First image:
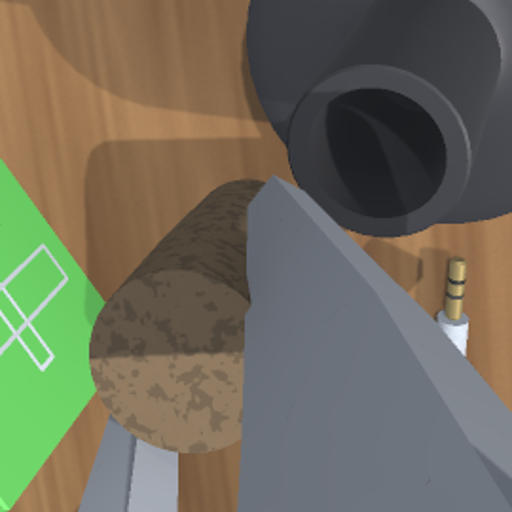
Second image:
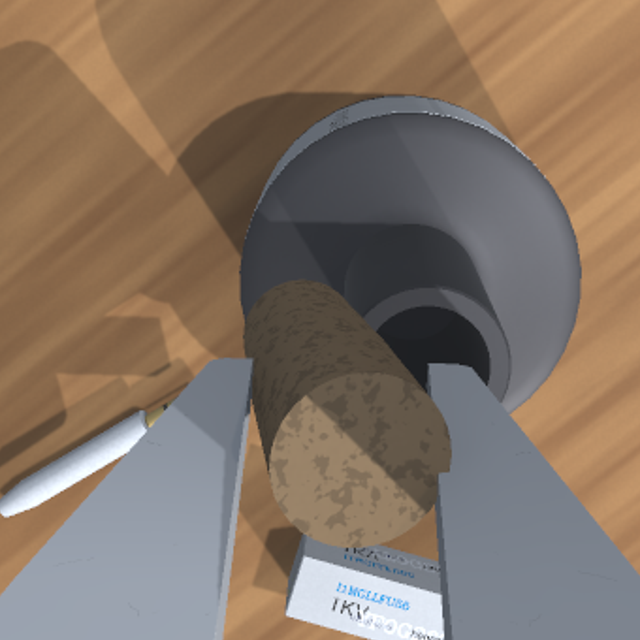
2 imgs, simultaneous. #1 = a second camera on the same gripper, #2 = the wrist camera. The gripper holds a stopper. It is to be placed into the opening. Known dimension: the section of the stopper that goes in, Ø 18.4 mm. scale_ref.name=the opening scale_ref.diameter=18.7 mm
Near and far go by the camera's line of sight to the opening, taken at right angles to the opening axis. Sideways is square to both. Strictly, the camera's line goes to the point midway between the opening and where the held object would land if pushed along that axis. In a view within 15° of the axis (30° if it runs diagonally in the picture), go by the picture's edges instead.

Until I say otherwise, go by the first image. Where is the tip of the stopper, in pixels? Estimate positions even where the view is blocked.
[249, 236]
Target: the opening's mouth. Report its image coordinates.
[376, 154]
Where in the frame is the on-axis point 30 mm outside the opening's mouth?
[324, 256]
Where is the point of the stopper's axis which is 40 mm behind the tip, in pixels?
[185, 355]
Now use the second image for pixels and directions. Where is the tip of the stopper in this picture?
[299, 334]
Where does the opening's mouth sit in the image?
[427, 367]
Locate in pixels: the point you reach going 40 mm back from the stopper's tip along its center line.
[358, 453]
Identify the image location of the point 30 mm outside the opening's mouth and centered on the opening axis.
[444, 450]
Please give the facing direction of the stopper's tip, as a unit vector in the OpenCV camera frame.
[-0.19, -0.17, 0.97]
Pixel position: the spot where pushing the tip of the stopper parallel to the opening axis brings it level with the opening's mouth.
[301, 322]
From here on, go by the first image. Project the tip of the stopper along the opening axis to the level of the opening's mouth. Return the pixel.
[261, 217]
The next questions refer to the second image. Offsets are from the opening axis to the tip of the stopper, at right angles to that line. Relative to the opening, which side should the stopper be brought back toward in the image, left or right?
Right
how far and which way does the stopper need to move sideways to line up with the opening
18 mm right
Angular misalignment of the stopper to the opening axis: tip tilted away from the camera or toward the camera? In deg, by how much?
toward, 1°
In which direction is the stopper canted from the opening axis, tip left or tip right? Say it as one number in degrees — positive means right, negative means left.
-11
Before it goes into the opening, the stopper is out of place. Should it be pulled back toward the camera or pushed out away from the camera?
Pushed out
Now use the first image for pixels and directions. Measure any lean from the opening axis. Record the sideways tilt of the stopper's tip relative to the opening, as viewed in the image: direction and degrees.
Left, 2°
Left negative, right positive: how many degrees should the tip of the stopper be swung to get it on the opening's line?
2°
